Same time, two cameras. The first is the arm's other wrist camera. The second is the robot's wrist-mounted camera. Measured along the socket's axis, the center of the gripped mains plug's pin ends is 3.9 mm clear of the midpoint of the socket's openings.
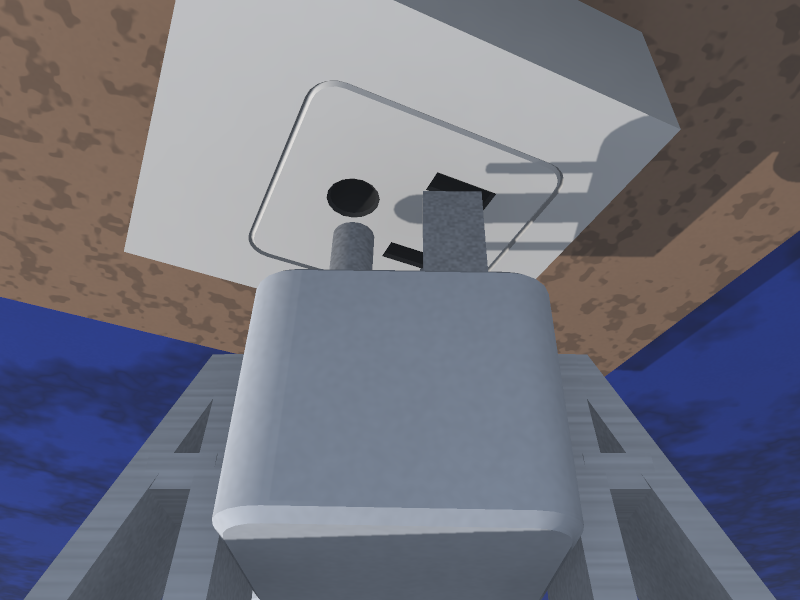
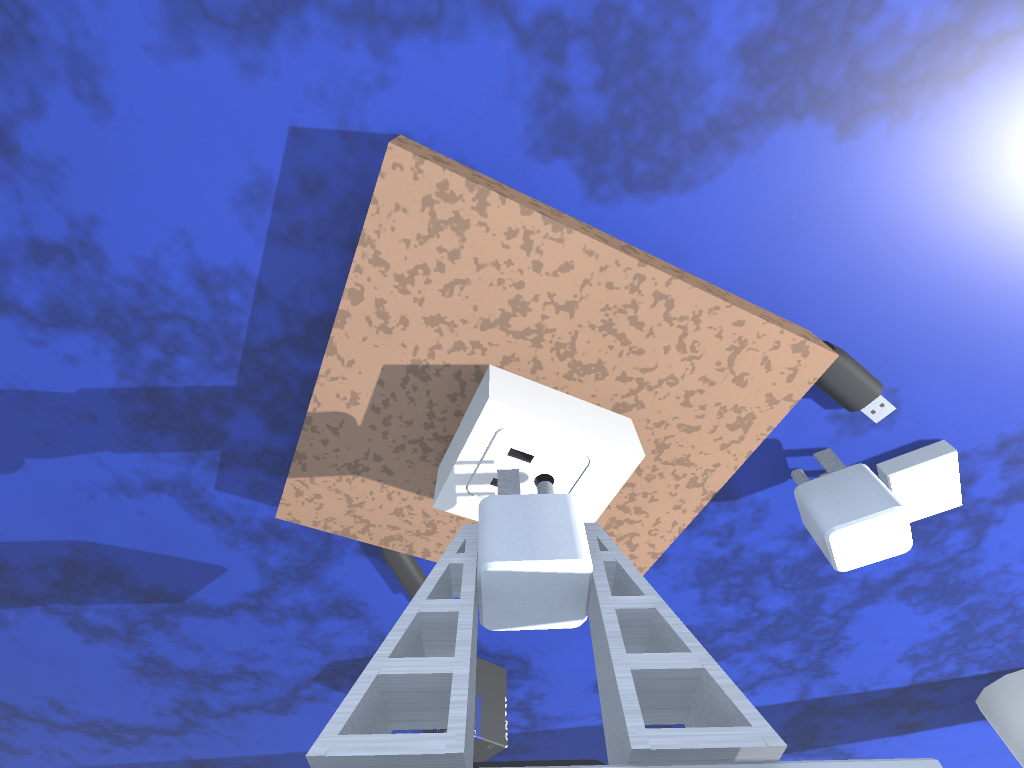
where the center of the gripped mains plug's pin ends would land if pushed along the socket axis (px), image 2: (524, 477)
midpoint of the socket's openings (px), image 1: (398, 213)
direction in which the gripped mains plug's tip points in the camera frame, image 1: [0.02, -0.78, 0.62]

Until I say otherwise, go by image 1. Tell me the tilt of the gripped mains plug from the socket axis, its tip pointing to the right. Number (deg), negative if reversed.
0.7
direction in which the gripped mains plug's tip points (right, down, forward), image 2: [-0.04, -0.52, 0.85]
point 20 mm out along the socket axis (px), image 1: (396, 351)

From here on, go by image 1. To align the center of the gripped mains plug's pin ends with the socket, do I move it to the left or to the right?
left

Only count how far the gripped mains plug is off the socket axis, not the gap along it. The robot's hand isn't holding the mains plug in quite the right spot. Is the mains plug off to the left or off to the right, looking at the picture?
It's off to the right.
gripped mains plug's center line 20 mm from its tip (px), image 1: (401, 382)
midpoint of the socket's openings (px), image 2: (527, 475)
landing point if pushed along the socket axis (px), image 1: (404, 210)
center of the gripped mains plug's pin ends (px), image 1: (404, 234)

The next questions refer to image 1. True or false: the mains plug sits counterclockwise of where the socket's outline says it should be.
True.

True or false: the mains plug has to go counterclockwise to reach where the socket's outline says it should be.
False.

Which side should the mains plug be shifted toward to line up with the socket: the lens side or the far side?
the far side

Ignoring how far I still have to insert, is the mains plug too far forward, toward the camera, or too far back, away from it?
It's too far forward.
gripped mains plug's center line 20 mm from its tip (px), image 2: (529, 538)
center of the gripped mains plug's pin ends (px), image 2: (525, 486)
